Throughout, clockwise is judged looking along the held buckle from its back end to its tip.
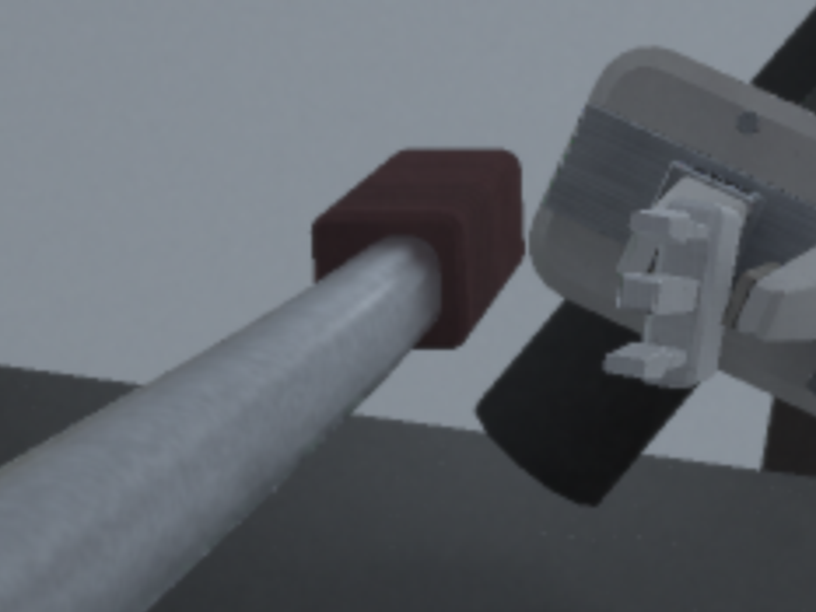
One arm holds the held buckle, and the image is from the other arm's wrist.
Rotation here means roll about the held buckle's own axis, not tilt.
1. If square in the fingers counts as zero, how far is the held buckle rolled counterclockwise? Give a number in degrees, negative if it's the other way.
-15

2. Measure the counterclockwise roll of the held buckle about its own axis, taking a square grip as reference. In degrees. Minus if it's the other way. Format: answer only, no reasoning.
-15
